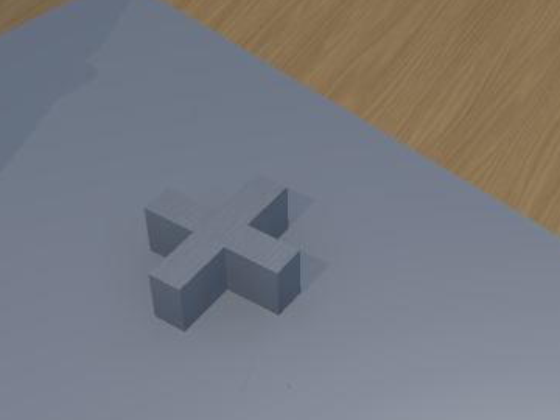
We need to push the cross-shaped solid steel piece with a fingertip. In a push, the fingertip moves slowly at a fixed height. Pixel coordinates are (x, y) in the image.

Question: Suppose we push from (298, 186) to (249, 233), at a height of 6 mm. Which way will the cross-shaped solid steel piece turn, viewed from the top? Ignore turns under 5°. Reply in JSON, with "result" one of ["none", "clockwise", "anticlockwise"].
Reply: {"result": "none"}
